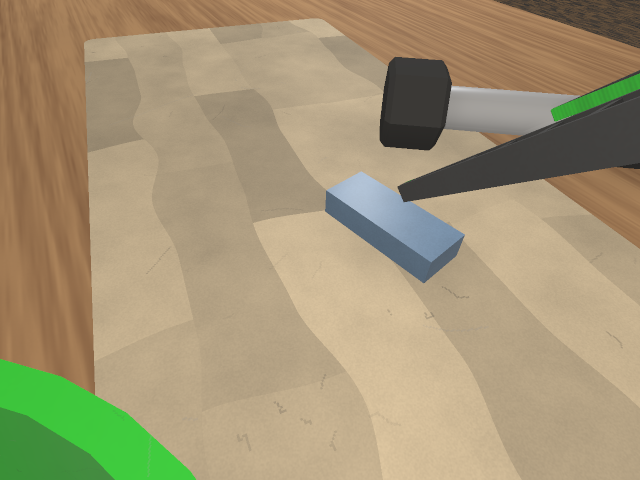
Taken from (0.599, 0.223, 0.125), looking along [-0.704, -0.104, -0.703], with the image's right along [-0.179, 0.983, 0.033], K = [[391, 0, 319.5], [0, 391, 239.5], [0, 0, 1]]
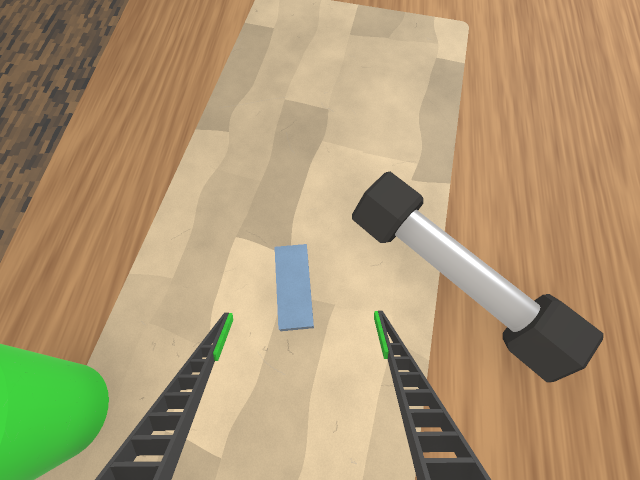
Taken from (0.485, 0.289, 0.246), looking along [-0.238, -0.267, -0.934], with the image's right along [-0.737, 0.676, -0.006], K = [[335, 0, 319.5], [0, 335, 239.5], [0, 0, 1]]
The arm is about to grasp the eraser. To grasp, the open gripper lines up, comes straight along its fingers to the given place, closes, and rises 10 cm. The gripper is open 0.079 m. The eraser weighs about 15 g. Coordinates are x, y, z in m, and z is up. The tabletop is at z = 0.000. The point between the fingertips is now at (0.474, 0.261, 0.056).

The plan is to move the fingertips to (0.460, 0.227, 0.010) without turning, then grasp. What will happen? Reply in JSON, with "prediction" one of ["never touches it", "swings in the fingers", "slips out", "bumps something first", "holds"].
{"prediction": "holds"}

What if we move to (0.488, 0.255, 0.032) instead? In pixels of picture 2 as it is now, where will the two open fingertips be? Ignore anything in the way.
(219, 329) and (346, 328)

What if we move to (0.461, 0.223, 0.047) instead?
(217, 257) and (343, 256)

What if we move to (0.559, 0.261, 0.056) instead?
(98, 432) and (255, 430)

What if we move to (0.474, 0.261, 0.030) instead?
(243, 322) and (367, 320)

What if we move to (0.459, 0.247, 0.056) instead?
(240, 279) and (375, 278)

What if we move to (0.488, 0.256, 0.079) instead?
(191, 320) and (352, 318)
